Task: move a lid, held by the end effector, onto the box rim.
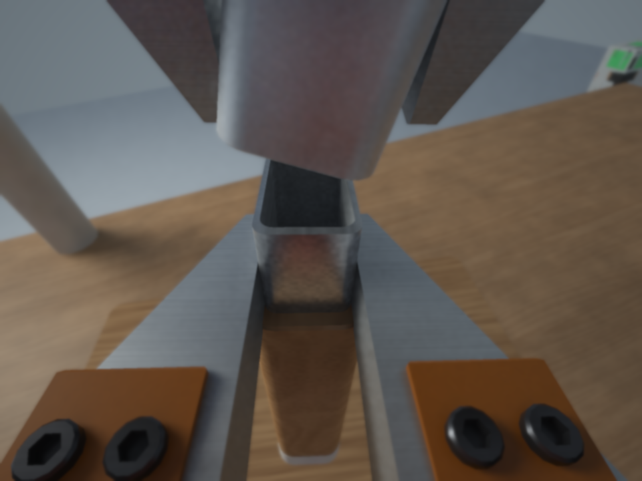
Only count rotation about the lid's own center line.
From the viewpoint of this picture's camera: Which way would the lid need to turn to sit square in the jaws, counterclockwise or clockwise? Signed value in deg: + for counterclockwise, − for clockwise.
6
